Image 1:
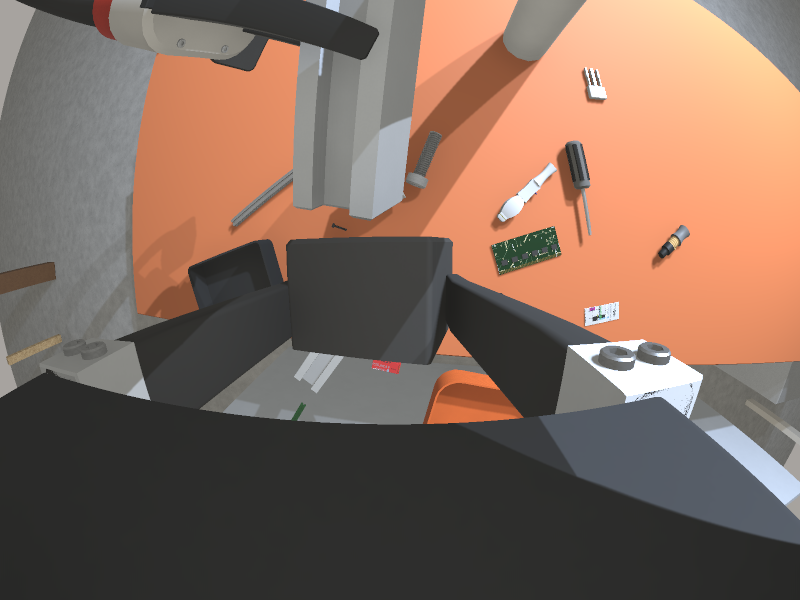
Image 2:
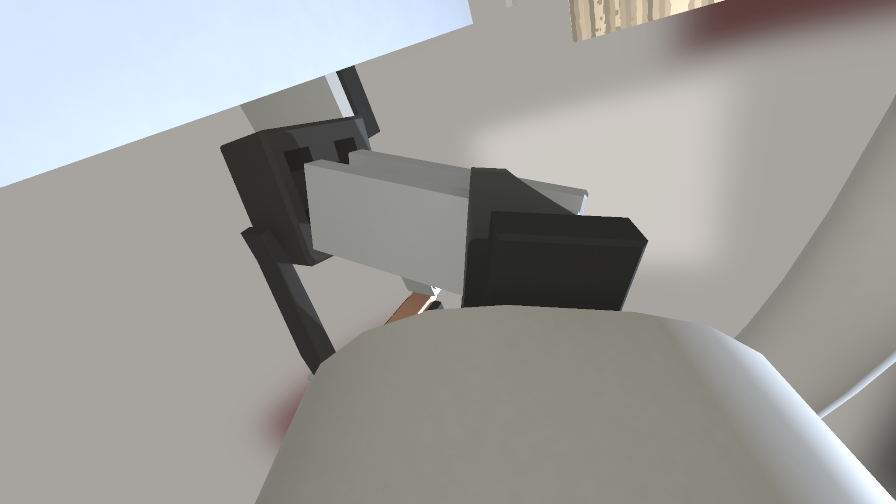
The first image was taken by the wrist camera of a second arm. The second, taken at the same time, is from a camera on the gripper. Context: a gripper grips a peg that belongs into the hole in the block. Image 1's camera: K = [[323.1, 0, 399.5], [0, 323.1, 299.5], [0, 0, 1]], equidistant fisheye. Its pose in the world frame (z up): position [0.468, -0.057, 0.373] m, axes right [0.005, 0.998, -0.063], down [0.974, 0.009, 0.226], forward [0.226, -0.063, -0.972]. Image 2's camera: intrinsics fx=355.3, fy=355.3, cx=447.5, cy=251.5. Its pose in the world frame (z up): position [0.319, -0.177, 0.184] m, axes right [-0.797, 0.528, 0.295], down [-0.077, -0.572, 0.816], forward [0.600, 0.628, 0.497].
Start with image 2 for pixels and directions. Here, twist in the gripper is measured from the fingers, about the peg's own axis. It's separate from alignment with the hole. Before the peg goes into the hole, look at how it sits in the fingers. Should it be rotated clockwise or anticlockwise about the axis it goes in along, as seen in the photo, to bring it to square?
It should be rotated anticlockwise.
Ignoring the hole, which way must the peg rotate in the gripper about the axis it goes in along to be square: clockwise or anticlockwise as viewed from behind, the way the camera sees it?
anticlockwise
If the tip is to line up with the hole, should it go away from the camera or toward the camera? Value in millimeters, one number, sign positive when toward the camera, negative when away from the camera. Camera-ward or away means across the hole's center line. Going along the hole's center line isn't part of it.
-10.5
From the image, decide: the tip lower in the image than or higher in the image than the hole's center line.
lower
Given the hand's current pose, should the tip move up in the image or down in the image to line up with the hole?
up
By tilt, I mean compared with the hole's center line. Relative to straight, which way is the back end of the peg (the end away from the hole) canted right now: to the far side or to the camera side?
Far side
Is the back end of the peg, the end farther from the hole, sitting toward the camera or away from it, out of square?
Away from it
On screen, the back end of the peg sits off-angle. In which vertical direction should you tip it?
Up
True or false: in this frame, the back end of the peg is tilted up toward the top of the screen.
False
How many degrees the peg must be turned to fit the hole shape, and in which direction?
2° counterclockwise
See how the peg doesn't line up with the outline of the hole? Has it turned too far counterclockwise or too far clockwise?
clockwise
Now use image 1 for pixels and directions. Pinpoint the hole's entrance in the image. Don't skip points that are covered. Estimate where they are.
(376, 237)
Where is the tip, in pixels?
(350, 204)
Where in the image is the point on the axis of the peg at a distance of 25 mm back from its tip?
(353, 150)
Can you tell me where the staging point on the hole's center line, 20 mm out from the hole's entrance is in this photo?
(376, 193)
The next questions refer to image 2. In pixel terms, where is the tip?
(336, 196)
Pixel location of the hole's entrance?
(334, 184)
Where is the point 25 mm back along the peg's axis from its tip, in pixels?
(383, 207)
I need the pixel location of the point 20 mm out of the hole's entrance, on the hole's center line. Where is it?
(359, 181)
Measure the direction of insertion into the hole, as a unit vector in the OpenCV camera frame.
[-0.78, -0.04, 0.62]
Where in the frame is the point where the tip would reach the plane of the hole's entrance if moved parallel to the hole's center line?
(318, 198)
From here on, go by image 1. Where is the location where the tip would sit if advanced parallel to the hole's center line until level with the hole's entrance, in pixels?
(350, 238)
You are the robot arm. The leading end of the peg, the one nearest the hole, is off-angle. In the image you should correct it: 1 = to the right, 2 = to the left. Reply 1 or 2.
1
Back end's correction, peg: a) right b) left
b
